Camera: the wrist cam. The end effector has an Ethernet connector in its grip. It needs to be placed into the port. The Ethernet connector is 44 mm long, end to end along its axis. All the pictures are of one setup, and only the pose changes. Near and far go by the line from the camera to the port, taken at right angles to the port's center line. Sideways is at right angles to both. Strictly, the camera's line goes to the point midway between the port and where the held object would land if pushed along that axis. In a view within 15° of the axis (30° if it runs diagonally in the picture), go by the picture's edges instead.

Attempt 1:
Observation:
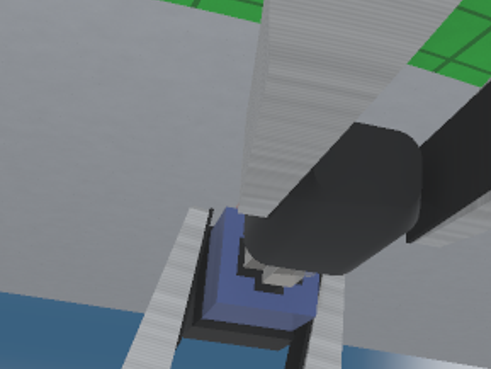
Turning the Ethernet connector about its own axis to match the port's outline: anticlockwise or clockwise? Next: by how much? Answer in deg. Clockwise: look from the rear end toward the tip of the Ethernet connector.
0 deg
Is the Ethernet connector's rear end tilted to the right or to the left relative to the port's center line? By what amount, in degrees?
0 deg
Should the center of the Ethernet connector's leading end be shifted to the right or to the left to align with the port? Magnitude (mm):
0 mm

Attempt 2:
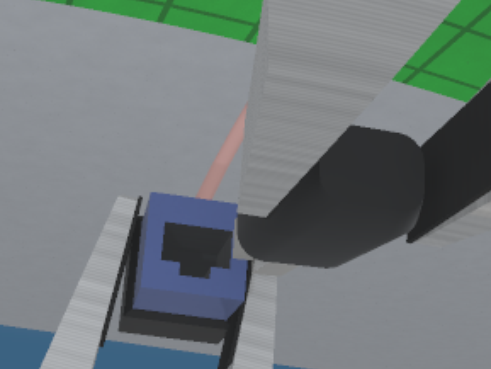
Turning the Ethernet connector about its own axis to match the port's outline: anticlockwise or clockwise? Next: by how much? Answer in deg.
3 deg clockwise
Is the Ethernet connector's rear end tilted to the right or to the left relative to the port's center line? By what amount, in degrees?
3 deg right
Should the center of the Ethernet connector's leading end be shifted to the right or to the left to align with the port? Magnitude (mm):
11 mm left

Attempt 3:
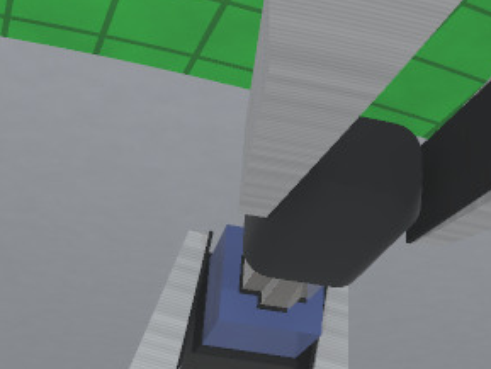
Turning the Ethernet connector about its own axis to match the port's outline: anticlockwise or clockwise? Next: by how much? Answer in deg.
0 deg
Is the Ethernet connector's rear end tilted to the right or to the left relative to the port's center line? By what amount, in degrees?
0 deg
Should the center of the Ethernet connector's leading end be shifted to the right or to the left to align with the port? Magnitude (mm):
0 mm

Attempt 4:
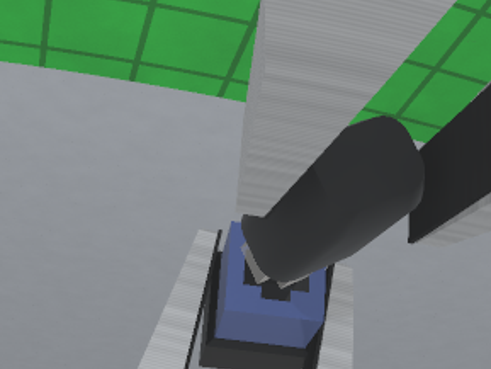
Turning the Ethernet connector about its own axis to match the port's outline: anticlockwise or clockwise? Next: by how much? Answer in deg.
31 deg clockwise
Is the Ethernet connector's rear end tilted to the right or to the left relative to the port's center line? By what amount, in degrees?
7 deg right
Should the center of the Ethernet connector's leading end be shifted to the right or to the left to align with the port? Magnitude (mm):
1 mm right

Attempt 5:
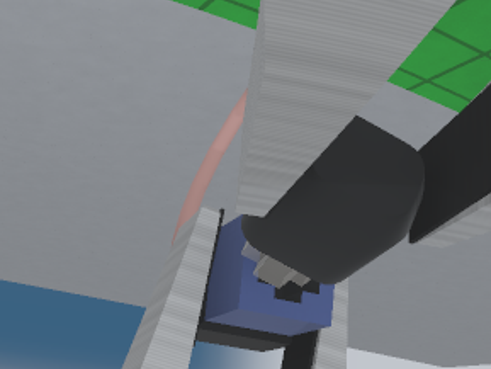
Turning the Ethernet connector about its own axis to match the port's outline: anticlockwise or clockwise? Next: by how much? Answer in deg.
20 deg anticlockwise
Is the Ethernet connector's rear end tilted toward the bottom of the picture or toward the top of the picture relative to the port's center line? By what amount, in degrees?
7 deg up
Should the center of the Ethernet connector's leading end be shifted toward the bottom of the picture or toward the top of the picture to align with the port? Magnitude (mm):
3 mm down

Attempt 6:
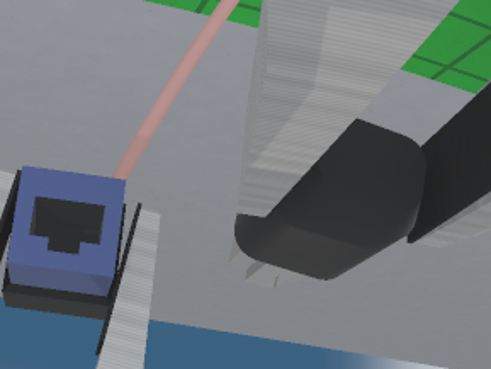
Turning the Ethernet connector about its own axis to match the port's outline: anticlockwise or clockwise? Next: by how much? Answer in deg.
7 deg anticlockwise
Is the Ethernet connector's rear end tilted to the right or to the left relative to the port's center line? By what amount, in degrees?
2 deg right
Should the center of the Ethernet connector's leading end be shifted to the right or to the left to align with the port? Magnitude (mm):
32 mm left

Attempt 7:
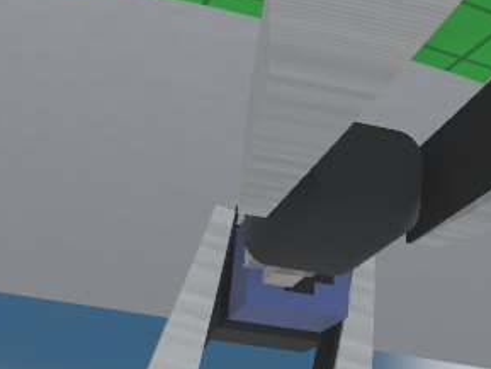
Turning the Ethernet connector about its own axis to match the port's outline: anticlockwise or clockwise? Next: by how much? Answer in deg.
0 deg
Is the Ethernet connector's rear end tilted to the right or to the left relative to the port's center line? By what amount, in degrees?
0 deg
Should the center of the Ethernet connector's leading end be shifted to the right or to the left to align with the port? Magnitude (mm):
4 mm right

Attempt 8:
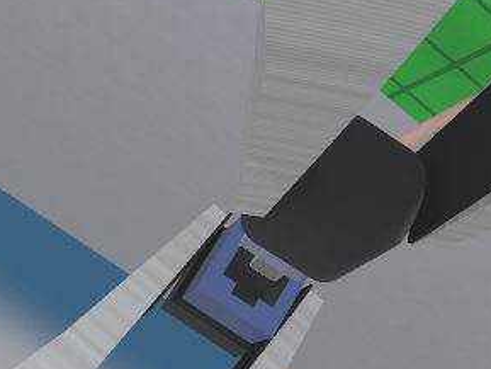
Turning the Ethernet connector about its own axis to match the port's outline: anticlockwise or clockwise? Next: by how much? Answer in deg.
1 deg clockwise
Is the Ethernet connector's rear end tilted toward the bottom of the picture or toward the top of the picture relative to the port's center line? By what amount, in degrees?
3 deg up
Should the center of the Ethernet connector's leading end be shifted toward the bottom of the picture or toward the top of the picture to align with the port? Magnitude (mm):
3 mm down
